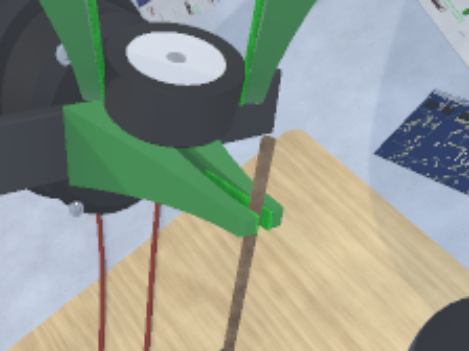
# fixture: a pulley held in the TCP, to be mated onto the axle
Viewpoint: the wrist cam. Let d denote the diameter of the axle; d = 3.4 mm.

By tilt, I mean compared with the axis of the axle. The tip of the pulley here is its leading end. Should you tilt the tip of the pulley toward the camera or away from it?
toward
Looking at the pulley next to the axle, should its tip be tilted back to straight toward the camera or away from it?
Its tip should be tilted back toward the camera.
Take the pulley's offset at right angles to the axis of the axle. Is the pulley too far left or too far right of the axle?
left
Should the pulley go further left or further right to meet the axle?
right
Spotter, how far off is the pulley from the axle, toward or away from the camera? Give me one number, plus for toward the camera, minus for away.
+7 mm
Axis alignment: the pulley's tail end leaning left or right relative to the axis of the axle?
Right
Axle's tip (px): (268,139)
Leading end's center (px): (169,110)
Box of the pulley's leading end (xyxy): [103, 75, 234, 150]
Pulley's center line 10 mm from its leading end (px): (176,60)
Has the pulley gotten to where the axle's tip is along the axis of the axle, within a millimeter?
No
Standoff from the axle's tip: 6 mm
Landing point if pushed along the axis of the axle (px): (167,141)
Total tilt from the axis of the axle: 8°
